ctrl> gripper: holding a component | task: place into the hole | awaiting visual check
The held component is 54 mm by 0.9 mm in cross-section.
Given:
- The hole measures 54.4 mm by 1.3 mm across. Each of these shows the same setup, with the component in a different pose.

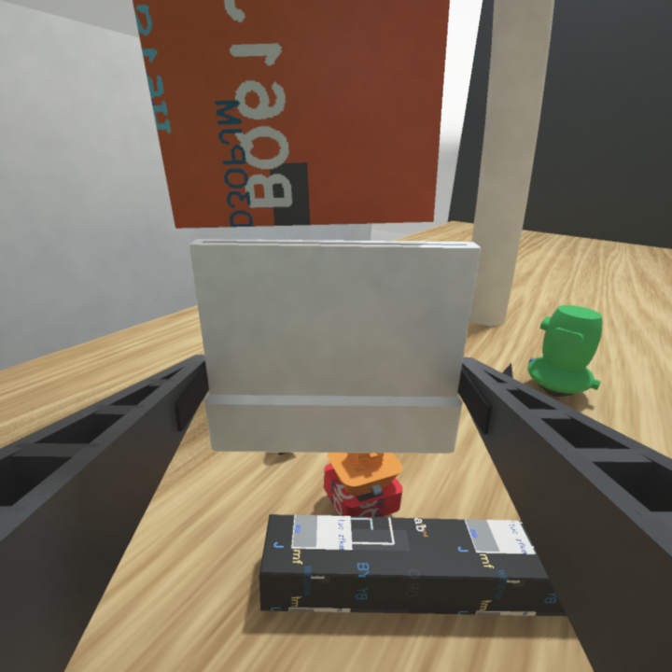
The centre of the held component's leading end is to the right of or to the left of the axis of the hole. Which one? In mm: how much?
6 mm left

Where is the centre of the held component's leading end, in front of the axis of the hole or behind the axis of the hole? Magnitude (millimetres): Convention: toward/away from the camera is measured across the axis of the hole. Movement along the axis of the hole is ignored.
3 mm behind
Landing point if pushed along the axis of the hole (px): (304, 239)
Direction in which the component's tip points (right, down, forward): [0.02, 0.90, 0.43]

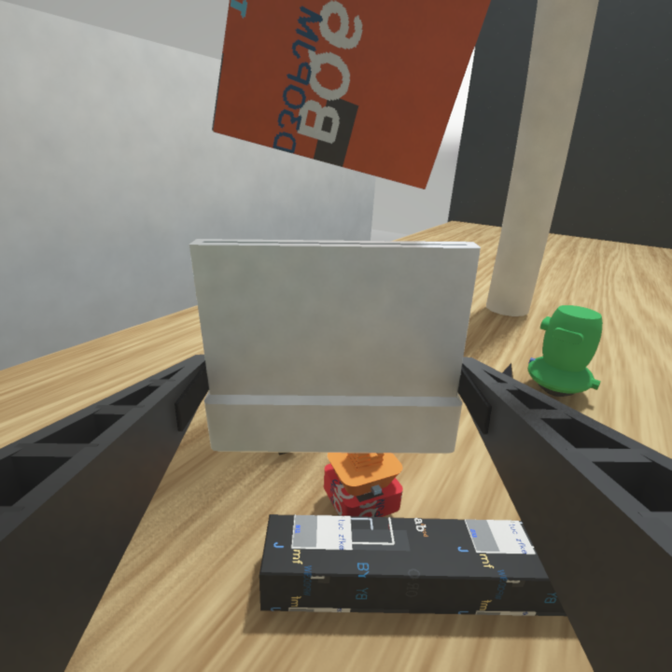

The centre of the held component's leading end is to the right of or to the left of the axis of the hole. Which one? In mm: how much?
0 mm

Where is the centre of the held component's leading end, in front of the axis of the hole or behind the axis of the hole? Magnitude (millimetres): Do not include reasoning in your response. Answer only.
11 mm behind
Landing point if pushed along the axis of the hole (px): (335, 232)
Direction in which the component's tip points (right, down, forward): [-0.27, 0.88, 0.40]
